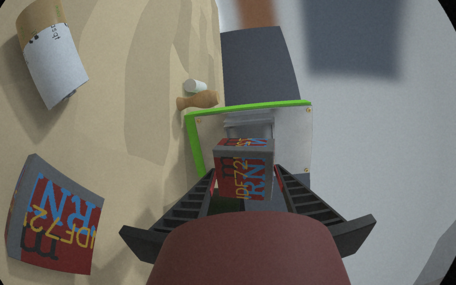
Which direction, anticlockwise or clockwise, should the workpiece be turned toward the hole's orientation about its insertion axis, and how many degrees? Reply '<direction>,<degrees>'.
anticlockwise,3

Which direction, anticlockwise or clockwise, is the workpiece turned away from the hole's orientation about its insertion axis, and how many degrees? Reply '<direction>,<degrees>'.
clockwise,3

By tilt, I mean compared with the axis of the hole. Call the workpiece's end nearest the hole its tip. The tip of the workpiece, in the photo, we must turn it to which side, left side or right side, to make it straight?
left

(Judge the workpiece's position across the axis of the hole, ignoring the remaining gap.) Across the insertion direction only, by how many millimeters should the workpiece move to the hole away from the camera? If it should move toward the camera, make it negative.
+2.9 mm

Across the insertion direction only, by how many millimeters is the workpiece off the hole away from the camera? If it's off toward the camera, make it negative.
-2.9 mm

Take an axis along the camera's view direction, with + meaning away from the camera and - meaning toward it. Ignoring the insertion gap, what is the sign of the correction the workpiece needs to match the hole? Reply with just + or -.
+
